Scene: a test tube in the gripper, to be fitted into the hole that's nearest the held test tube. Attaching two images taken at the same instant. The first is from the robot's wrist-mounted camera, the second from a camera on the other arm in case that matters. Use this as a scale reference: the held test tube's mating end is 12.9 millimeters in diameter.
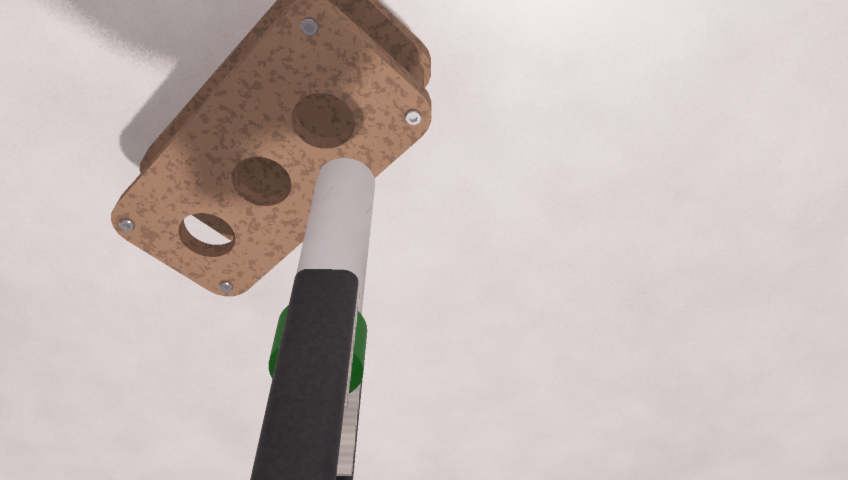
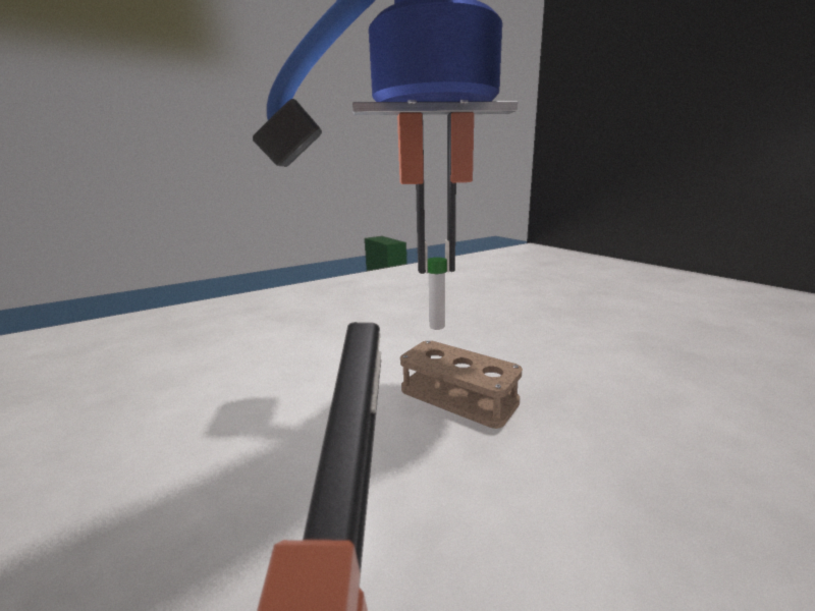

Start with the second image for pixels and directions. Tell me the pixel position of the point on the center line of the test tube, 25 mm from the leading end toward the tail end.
(437, 297)

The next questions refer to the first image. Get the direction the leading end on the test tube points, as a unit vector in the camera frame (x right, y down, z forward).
[0.00, -0.63, 0.78]

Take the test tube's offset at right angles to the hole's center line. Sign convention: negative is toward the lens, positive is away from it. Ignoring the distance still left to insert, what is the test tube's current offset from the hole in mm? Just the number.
2

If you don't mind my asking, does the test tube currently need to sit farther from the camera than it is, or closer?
closer

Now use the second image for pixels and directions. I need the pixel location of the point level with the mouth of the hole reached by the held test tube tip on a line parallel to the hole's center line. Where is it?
(437, 349)

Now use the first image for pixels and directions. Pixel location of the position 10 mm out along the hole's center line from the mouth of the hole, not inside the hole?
(318, 143)

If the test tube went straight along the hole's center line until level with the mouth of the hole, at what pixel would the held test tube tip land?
(354, 133)

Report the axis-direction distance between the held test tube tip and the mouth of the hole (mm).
20

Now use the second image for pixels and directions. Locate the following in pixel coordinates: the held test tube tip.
(437, 327)

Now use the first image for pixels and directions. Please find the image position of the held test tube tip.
(346, 180)

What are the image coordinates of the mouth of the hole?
(323, 121)

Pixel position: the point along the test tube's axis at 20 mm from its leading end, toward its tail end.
(337, 235)

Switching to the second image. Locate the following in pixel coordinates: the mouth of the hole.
(435, 354)

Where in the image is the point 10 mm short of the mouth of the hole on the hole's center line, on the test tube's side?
(435, 342)

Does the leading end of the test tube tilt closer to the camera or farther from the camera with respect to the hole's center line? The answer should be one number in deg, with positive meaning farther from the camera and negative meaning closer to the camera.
0
